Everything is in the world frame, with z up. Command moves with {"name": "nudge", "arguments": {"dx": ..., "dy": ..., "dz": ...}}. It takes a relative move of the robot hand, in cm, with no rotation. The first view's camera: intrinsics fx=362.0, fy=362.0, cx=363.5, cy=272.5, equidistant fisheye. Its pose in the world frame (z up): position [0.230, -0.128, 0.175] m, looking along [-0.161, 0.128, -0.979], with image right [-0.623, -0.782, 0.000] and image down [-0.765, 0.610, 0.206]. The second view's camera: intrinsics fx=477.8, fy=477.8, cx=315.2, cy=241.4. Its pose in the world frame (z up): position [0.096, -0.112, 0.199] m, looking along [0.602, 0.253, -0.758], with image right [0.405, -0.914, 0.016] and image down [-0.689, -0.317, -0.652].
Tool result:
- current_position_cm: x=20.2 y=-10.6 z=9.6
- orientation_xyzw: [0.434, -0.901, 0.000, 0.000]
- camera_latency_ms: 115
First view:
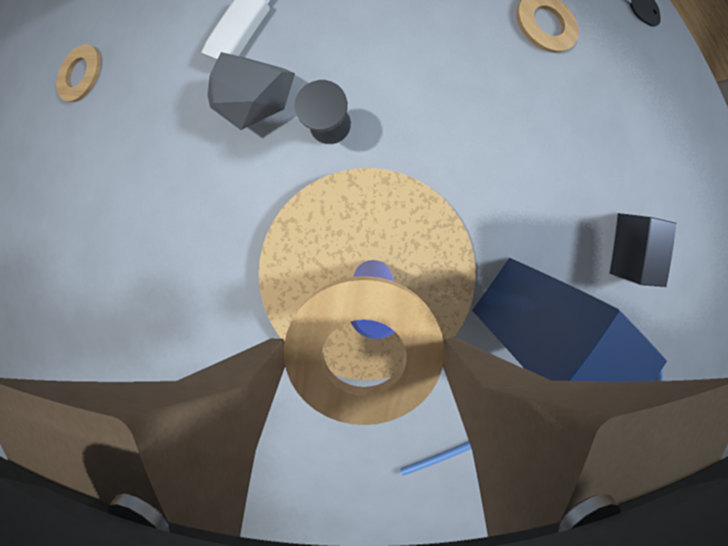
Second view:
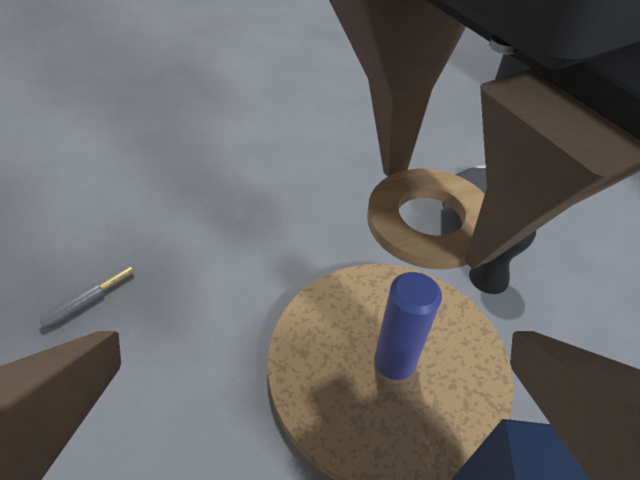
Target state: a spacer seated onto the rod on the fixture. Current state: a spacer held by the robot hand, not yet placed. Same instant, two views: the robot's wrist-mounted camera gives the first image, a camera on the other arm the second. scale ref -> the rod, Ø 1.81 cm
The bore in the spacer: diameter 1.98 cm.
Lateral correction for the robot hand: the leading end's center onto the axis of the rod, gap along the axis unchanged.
{"name": "nudge", "arguments": {"dx": -0.3, "dy": -0.3, "dz": 0.0}}
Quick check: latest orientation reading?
[0.434, -0.901, 0.000, 0.000]
